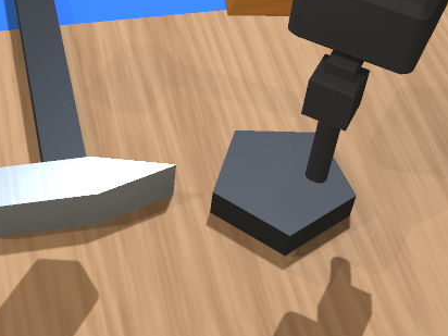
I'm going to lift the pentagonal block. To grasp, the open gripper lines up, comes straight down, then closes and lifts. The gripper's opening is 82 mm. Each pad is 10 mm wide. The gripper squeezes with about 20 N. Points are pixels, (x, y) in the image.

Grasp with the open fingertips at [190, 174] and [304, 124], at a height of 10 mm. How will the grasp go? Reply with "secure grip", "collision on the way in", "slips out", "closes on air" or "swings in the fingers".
slips out
